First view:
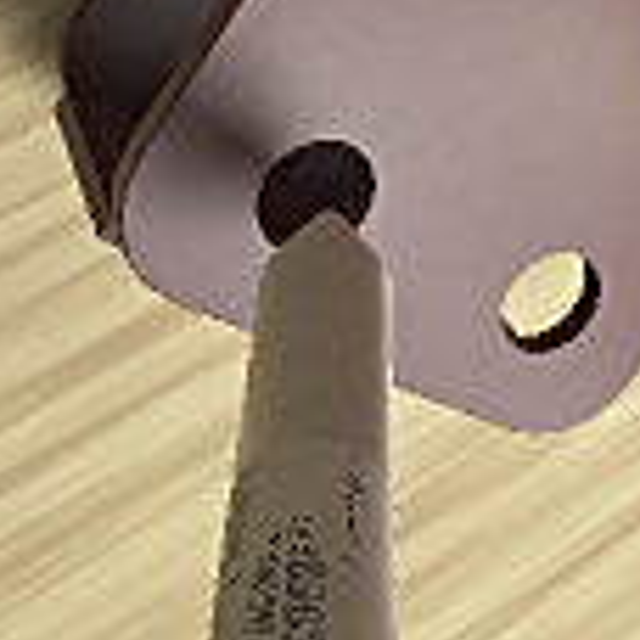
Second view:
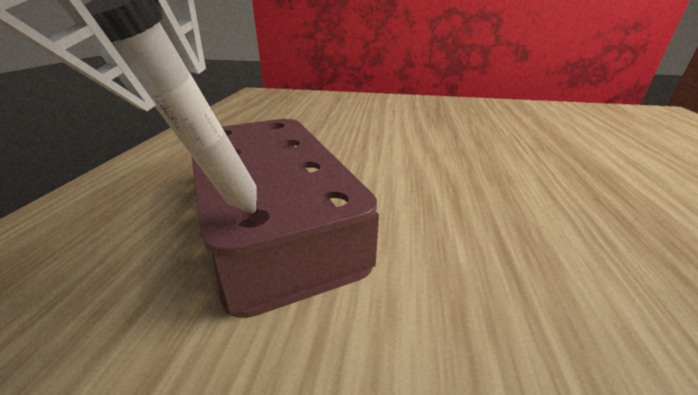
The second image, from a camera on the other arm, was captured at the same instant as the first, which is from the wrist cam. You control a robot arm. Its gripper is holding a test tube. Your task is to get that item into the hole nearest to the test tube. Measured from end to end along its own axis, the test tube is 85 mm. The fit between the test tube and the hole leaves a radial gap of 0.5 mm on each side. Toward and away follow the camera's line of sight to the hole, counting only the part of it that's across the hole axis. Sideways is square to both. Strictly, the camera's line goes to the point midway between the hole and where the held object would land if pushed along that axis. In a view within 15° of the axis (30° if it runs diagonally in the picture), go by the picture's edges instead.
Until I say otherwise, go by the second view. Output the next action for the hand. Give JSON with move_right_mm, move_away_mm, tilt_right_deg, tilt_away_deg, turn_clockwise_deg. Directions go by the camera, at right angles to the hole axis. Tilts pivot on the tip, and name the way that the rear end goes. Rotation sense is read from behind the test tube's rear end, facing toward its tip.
{"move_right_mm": -0.3, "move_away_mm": 0.7, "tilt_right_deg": 16, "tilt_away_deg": 14, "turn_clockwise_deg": 0}
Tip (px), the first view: (328, 223)
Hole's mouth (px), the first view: (316, 197)
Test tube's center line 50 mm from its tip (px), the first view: (307, 585)
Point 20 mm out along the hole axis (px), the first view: (379, 293)
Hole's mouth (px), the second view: (252, 218)
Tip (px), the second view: (252, 210)
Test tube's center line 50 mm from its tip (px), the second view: (191, 118)
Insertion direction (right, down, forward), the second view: [-0.01, 0.85, 0.52]
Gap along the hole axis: 4.6 mm
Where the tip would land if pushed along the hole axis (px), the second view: (253, 218)
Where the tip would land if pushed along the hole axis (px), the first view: (315, 203)
